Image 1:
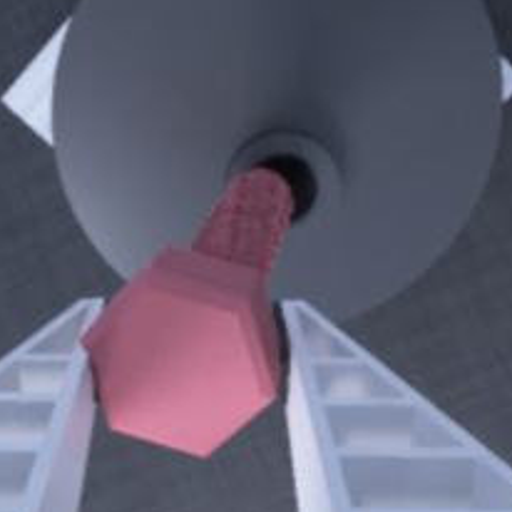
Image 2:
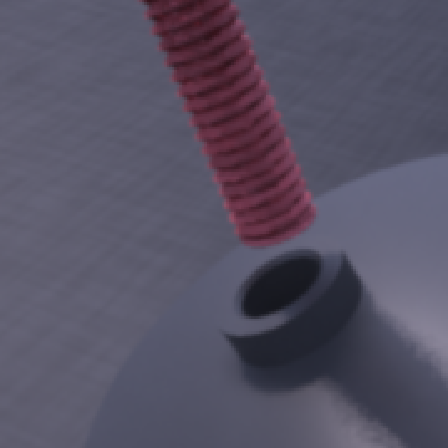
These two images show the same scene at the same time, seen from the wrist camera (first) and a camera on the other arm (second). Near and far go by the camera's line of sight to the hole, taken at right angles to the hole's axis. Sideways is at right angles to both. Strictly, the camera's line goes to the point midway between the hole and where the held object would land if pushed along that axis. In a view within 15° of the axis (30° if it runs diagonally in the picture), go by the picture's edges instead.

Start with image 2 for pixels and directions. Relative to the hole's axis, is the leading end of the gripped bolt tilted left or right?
left
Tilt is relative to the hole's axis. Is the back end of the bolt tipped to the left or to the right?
right
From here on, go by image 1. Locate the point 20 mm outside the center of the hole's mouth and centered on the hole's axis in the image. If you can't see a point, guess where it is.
(289, 211)
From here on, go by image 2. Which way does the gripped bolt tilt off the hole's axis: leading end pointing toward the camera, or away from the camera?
toward
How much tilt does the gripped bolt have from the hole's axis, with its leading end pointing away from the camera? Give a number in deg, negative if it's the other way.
-2
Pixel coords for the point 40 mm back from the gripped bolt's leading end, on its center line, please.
(199, 31)
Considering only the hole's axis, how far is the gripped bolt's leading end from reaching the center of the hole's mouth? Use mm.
9 mm
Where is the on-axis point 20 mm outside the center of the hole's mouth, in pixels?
(224, 203)
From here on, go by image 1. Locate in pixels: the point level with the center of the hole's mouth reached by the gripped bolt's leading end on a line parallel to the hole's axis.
(257, 192)
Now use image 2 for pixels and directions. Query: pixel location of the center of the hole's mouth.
(277, 282)
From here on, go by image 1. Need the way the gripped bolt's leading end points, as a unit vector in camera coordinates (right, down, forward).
[0.20, -0.37, 0.91]
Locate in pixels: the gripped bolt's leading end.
(259, 201)
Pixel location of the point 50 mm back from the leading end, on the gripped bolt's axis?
(228, 262)
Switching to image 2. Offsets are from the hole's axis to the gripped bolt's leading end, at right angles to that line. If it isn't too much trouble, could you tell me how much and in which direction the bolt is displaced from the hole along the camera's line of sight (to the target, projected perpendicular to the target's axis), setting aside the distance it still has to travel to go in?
2 mm away from the camera
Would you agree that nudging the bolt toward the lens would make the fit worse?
No
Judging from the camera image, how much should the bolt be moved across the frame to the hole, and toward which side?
6 mm toward the left
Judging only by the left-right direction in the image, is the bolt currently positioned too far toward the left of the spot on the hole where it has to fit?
No
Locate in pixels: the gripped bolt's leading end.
(279, 227)
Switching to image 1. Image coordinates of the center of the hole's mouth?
(282, 190)
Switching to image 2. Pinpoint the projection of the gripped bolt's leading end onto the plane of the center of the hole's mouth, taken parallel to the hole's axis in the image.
(301, 262)
